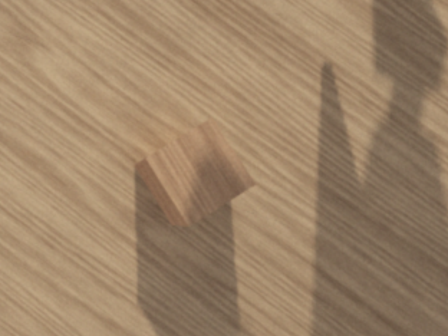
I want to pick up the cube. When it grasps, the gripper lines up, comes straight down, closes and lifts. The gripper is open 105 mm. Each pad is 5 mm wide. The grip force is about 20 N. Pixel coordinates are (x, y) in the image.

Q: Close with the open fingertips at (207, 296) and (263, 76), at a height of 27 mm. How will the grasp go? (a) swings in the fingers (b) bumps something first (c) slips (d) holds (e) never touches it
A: c
